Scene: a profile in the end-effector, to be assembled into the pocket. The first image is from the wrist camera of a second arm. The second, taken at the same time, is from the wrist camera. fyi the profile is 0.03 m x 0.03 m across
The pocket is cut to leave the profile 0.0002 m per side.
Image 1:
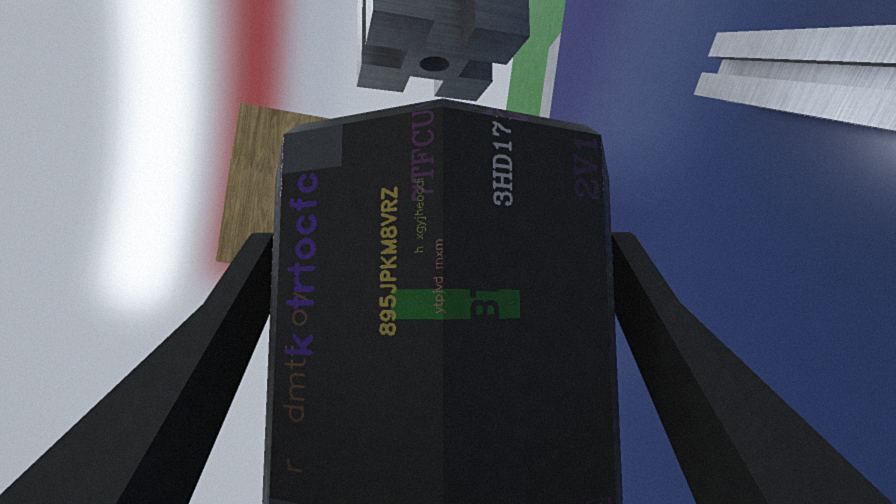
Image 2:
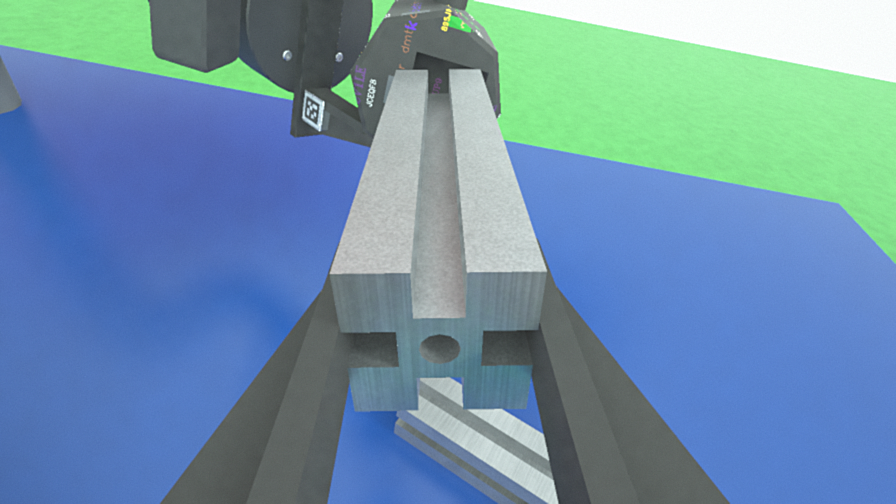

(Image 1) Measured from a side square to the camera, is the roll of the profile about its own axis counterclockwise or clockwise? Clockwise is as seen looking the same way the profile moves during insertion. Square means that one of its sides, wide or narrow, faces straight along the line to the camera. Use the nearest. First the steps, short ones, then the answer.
Across its leading end, its midline runs from (363, 54) to (499, 73)
Square to the camera, that would run from (364, 63) to (504, 64)
So it's rolled about 15° counterclockwise
Answer: counterclockwise

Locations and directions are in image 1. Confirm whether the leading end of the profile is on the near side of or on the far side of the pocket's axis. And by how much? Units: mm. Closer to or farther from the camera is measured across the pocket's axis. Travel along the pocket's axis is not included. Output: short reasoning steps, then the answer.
Image 1: leading end at (434, 64), pocket at (442, 176)
Image 2: leading end at (438, 111), pocket at (443, 99)
Let g be the gap along the axis, d the offset away from image 1's camera, and s the offset to the right in image 1
s ≈ -1.7 mm
In image 1 it looks 23.7 mm out along the axis: 0.96 g - 0.27 d = 23.7
In image 2 it looks -1.9 mm across the axis (right is positive): 0.95 d - 0.31 s = -1.9
Solving: g = 24.0 mm, d = -2.6 mm
Answer: 2.6 mm to the near side

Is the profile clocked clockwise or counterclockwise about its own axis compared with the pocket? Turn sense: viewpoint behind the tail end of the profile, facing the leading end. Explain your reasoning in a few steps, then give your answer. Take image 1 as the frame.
Across its leading end, its midline runs from (363, 54) to (499, 73)
Matched to the pocket, that would run from (364, 64) to (504, 64)
So it's rolled about 16° counterclockwise
Answer: counterclockwise

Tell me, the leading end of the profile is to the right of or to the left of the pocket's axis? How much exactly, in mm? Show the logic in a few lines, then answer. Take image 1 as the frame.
Leading end at (434, 64), pocket at (442, 176)
Gap along the axis ≈ 23.9 mm
Pushed straight in, it lands at (434, 173)
Its miss has a component of 7.8 px left
Scale that way ≈ 4.74 px/mm
Offset = 7.8 / 4.74 = 1.6 mm
Answer: 1.6 mm left

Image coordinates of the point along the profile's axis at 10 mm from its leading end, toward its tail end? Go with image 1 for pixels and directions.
(434, 20)

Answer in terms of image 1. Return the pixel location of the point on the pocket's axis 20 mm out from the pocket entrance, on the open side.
(442, 87)

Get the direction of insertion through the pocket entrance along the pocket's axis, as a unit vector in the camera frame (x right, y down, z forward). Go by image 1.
[0.00, 0.99, -0.11]

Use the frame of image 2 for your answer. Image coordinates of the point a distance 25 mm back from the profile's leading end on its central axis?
(438, 134)

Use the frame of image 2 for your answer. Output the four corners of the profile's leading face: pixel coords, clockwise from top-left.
(396, 69), (480, 69), (477, 149), (401, 149)

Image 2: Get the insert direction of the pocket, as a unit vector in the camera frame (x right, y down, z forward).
[-0.02, -0.57, 0.82]

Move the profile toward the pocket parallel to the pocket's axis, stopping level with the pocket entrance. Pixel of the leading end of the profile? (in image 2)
(438, 93)
